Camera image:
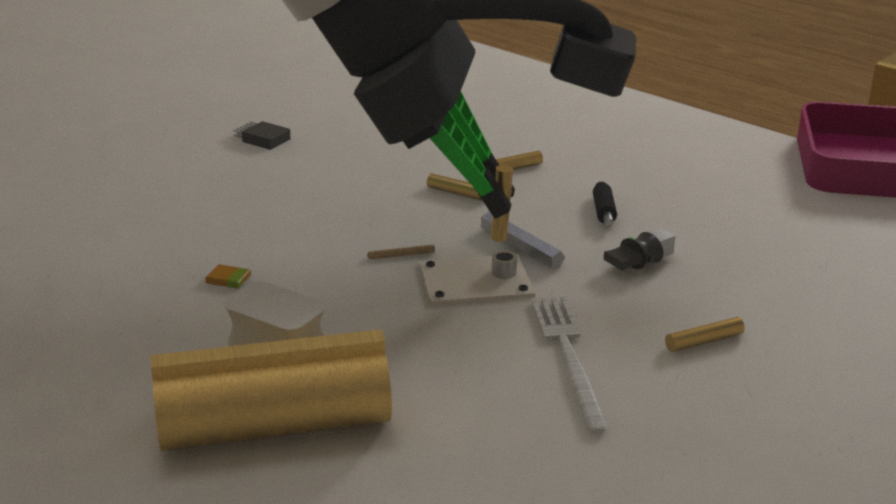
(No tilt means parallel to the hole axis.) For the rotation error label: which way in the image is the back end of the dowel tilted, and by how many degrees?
Right, 3°
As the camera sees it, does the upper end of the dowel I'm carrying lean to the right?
Yes
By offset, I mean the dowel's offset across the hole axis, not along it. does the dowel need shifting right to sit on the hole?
yes
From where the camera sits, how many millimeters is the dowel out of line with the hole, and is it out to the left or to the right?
3.4 mm, to the left
